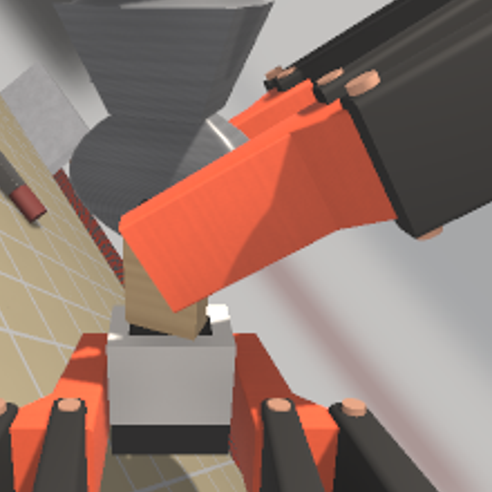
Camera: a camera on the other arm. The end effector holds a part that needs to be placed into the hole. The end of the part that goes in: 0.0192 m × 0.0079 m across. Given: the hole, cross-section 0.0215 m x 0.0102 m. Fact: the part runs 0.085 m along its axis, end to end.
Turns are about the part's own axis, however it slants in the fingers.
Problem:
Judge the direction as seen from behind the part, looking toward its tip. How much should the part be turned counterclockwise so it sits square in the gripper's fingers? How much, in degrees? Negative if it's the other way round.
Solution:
+24
